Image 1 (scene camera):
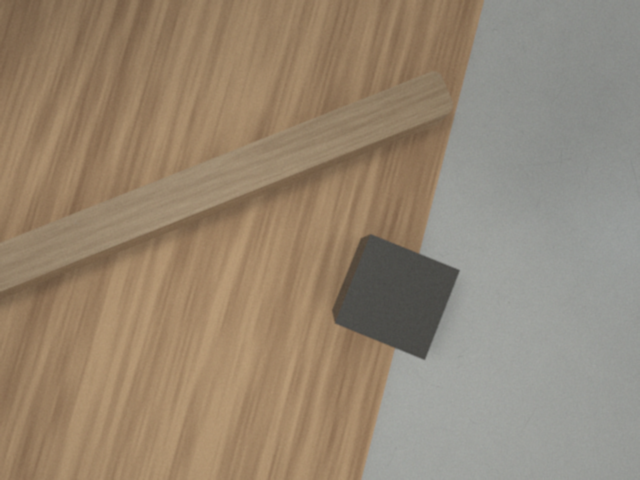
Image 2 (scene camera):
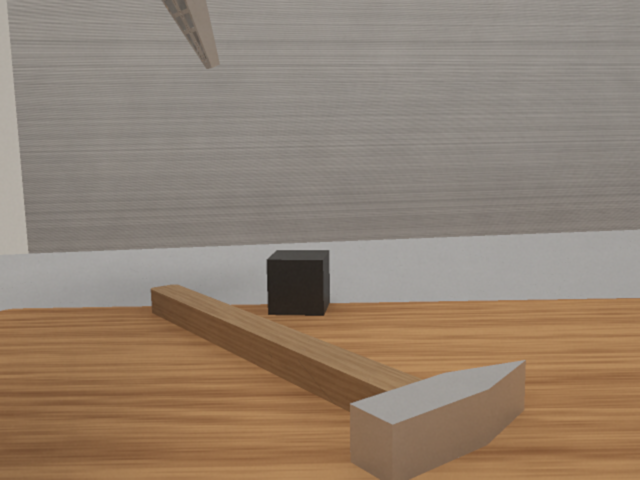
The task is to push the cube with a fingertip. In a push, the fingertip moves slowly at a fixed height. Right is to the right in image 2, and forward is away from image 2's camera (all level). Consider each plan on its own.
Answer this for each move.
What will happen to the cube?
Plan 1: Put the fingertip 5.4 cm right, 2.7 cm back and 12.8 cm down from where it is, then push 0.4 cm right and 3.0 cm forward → It slides, and turns counterclockwise by about 10° (seen from above).
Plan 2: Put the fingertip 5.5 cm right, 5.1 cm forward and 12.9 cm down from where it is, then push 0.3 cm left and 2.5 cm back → It slides along with almost no turn.
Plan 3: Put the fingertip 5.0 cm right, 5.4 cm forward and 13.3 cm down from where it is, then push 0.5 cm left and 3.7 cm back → It slides, and turns counterclockwise by about 35° (seen from above).
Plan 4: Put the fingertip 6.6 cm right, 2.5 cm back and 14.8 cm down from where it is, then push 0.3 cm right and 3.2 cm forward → It slides, and turns counterclockwise by about 25° (seen from above).
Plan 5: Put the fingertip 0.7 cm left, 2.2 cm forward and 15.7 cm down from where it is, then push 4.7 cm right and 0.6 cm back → It slides along with almost no turn.
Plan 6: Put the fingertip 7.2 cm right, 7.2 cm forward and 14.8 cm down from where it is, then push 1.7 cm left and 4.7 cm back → It slides along with almost no turn.
